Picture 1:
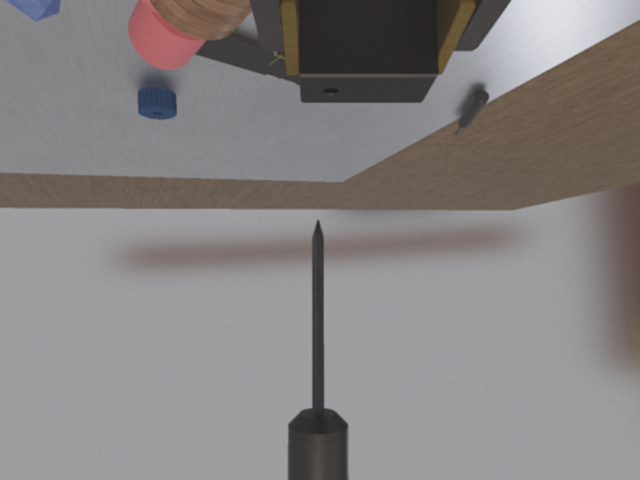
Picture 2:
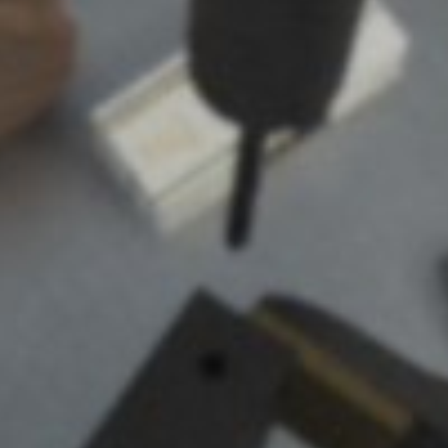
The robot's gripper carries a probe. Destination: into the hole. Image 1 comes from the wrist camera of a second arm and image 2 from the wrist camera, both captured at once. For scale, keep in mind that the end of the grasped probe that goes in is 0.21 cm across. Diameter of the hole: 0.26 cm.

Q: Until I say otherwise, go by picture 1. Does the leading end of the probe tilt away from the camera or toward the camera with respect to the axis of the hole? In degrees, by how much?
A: Toward, 1°
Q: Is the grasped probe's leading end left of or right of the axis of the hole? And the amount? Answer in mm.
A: Left, 2.3 mm
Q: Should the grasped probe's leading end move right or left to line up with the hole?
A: Right
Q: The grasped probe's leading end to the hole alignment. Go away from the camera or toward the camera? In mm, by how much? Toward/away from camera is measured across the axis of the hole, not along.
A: Toward, 1.2 mm
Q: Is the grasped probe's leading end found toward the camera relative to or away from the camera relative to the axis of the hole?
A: Away
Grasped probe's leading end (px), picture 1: (318, 219)
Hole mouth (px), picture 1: (330, 91)
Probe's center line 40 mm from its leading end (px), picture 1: (318, 453)
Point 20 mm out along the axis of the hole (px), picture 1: (331, 201)
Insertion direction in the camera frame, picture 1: [0.00, -0.99, 0.10]
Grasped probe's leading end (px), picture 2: (234, 250)
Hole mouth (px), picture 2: (212, 363)
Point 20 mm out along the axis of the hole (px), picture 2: (228, 293)
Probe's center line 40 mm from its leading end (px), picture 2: (272, 22)
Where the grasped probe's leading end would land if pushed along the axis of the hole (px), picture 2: (216, 336)
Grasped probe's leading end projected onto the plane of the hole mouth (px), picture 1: (318, 94)
